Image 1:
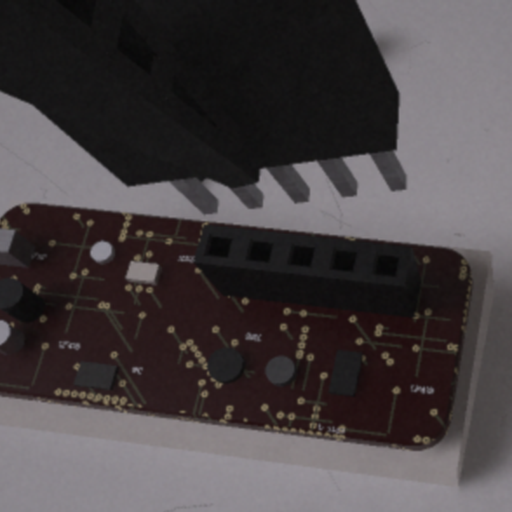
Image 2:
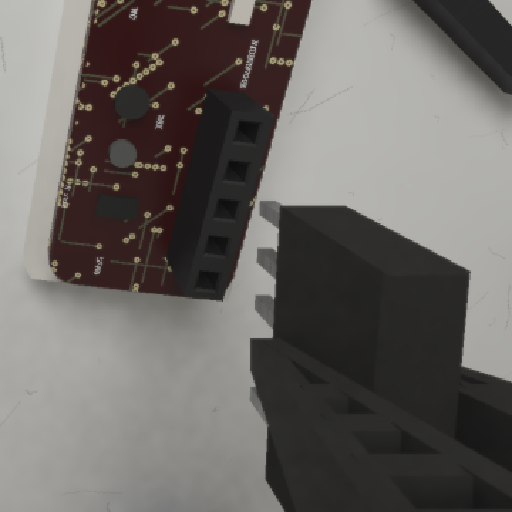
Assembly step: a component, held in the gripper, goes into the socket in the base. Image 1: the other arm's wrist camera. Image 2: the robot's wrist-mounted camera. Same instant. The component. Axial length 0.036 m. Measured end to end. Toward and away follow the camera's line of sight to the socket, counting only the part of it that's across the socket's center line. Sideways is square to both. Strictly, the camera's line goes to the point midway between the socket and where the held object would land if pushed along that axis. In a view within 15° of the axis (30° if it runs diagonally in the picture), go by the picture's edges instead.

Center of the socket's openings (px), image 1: [302, 254]
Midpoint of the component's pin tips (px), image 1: [302, 196]
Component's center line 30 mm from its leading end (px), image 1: [190, 54]
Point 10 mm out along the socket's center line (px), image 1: [285, 226]
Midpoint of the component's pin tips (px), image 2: [262, 302]
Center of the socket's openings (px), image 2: [227, 210]
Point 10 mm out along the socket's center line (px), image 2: [247, 237]
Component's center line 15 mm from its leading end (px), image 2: [309, 351]
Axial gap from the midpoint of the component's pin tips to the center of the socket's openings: 20.5 mm
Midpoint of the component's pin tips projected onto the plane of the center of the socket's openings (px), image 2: [219, 237]
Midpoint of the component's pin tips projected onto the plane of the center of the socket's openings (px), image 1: [333, 258]
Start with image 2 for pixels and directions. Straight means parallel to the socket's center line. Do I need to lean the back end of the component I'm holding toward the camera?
No.
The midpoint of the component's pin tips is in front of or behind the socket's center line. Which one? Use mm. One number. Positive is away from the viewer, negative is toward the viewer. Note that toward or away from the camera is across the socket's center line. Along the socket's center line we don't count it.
4.2
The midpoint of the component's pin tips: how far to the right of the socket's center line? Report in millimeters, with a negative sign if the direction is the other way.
-4.2
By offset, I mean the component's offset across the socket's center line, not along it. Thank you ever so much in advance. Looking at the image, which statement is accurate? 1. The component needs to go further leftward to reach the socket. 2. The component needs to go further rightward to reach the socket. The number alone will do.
2
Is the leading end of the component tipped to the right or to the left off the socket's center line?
Left
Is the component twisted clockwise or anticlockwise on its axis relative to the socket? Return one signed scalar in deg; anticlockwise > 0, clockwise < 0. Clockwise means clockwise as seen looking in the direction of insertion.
8
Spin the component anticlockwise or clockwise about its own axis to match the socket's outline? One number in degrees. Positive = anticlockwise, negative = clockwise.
-8
